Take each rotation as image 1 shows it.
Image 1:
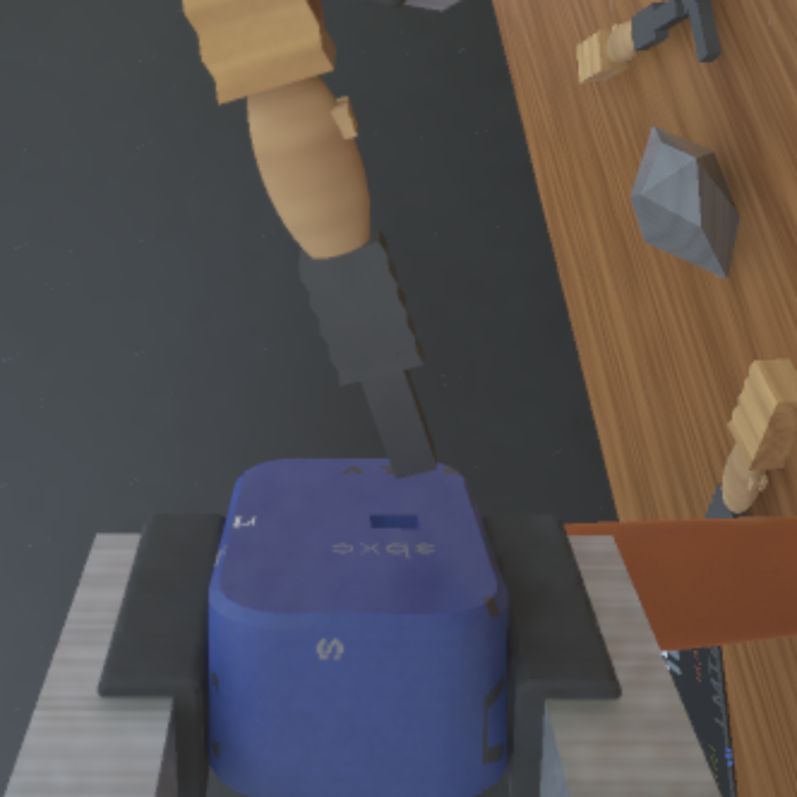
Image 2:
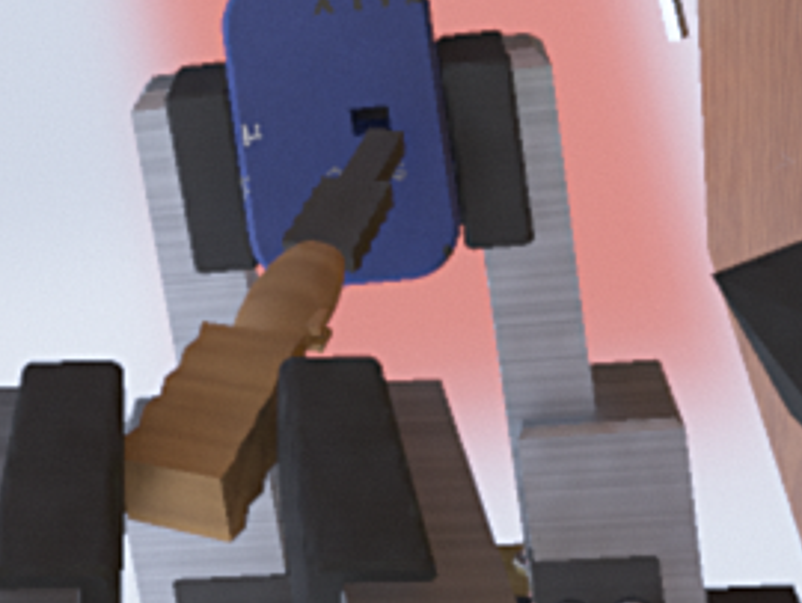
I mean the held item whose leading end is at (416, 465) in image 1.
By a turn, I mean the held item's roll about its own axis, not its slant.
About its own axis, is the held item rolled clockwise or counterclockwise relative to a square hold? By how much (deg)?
9° counterclockwise
